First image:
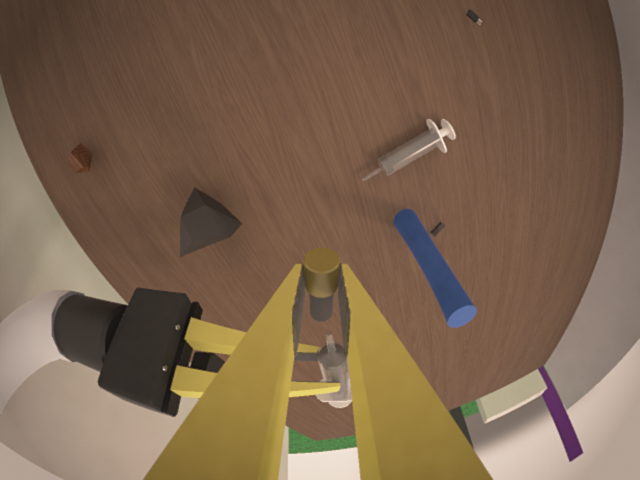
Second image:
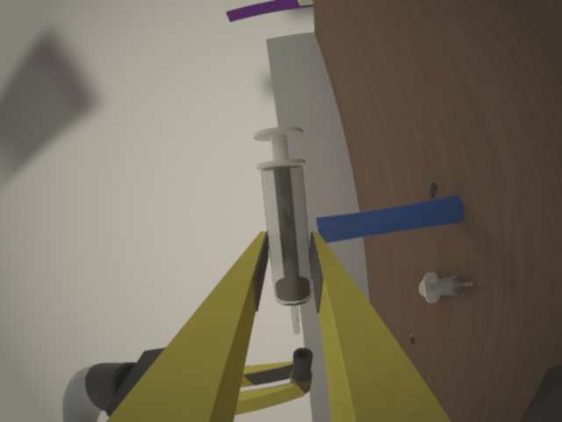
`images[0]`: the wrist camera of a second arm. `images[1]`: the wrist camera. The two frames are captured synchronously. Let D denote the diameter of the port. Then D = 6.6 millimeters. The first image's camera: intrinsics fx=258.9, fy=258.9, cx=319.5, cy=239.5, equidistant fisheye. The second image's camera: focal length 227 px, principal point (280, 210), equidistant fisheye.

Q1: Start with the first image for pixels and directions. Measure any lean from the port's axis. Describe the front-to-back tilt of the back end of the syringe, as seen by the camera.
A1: Leaning toward the camera
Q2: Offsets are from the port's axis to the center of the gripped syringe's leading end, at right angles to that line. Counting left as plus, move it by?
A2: 4.3 mm
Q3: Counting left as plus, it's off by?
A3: -4.3 mm
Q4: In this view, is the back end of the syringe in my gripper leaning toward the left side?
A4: No
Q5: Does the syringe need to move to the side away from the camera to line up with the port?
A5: Yes
